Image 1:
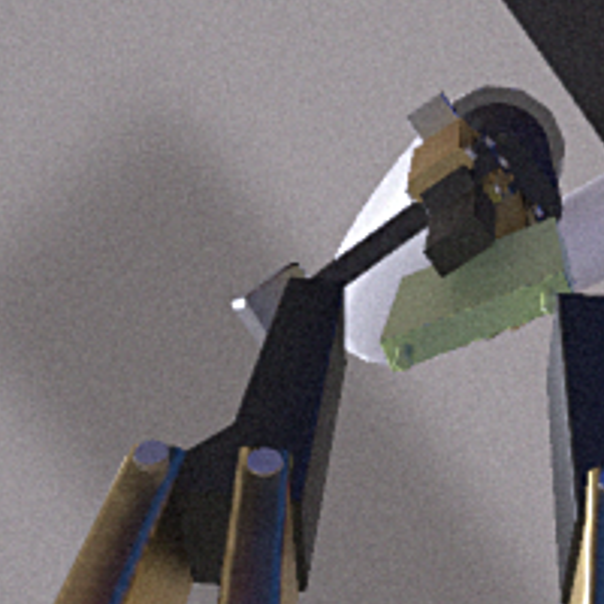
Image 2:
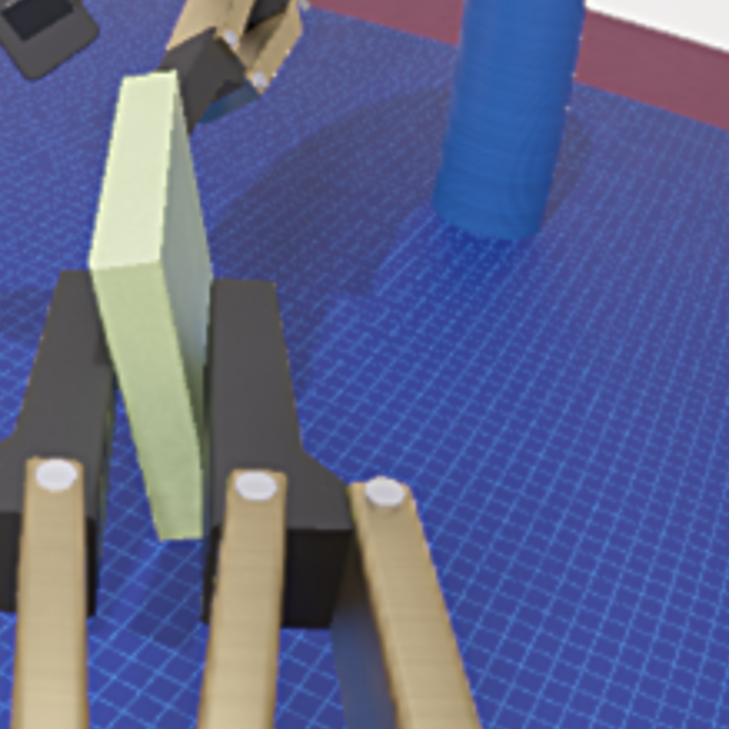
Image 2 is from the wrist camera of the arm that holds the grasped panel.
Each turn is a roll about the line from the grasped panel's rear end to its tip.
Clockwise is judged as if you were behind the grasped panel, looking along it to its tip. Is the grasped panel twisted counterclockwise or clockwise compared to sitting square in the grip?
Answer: counterclockwise

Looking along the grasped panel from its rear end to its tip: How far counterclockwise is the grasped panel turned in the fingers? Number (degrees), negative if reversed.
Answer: 13

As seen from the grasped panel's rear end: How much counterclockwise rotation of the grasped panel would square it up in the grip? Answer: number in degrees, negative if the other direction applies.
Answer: -13
